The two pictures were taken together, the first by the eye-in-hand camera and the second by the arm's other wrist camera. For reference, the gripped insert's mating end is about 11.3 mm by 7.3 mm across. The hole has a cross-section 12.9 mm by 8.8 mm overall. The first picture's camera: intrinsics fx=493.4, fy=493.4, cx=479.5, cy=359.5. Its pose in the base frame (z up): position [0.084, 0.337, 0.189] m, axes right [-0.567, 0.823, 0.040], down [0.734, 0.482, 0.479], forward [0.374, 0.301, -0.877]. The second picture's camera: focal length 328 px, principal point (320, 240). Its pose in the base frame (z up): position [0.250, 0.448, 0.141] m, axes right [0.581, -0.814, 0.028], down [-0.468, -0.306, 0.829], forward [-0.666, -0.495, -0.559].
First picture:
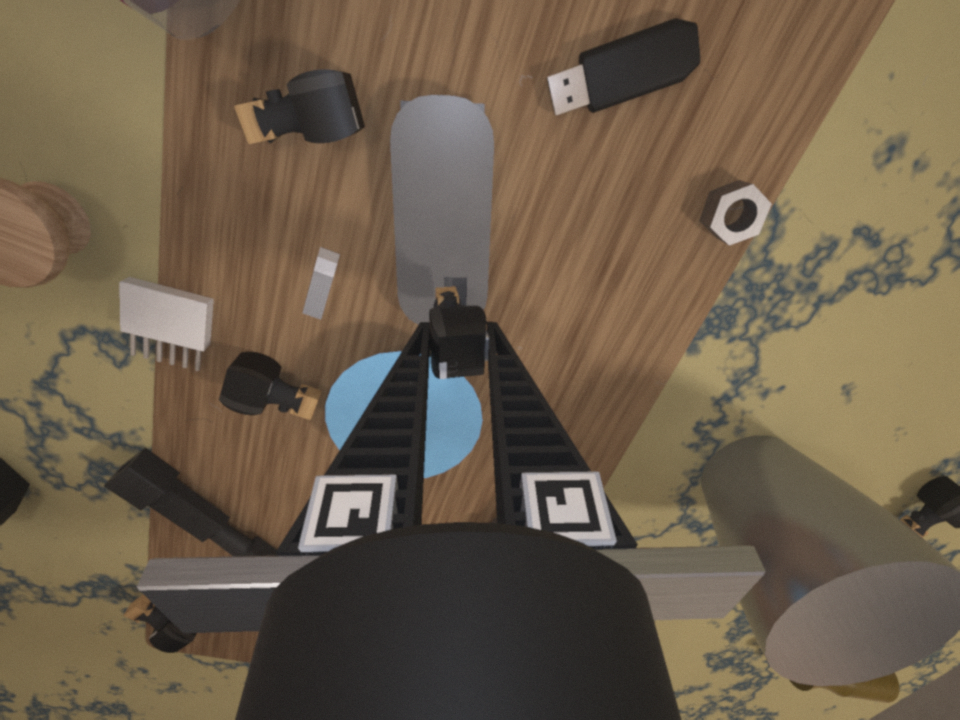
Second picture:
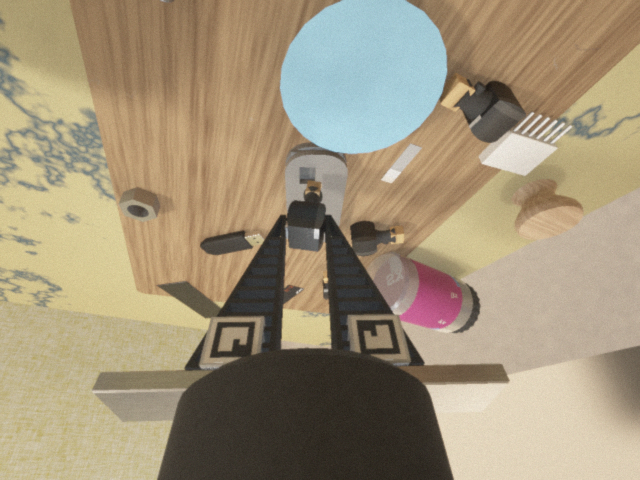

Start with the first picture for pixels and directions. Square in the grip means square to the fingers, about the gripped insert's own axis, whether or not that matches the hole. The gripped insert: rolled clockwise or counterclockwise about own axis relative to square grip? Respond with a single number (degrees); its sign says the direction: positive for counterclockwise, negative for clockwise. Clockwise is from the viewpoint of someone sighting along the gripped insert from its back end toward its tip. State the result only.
-0.6
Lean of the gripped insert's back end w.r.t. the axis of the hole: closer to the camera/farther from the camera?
Farther
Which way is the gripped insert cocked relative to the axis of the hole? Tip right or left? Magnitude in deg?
9.5° left
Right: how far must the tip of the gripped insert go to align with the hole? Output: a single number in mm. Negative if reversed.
4
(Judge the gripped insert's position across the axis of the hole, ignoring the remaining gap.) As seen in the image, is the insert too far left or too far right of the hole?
Too far left
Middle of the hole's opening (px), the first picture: (455, 293)
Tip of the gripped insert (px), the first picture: (445, 300)
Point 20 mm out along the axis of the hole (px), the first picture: (455, 313)
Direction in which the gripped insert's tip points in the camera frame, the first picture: [-0.20, -0.57, 0.79]
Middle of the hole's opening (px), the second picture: (307, 175)
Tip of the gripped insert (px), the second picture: (314, 188)
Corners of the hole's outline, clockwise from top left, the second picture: (299, 167), (316, 167), (315, 184), (299, 183)
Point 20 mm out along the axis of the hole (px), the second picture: (307, 203)
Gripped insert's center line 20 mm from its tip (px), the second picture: (309, 214)
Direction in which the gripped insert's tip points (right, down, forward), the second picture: [0.13, -0.74, 0.65]
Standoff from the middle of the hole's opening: 9 mm
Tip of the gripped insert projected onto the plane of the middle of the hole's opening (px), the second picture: (314, 176)
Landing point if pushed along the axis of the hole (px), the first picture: (445, 291)
